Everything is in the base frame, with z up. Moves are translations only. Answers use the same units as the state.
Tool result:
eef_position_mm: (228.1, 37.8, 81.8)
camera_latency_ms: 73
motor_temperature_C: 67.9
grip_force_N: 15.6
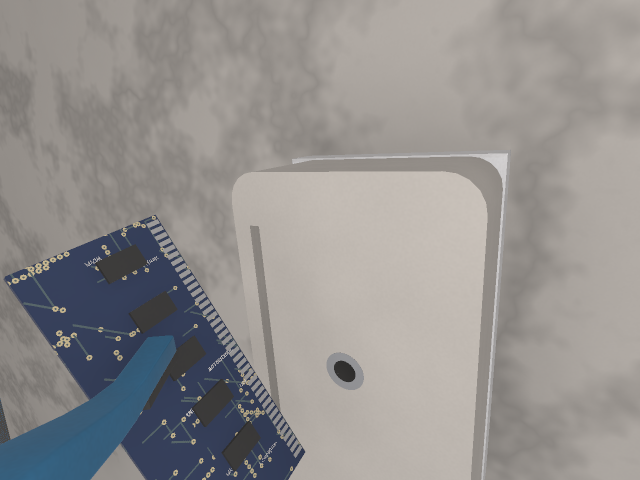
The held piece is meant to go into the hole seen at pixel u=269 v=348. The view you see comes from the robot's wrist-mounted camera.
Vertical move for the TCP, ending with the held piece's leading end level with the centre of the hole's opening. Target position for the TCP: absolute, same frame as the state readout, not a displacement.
(228.1, 37.8, 66.9)
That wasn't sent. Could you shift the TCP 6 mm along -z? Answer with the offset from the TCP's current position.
(0.0, 0.0, -6.0)
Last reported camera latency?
73 ms
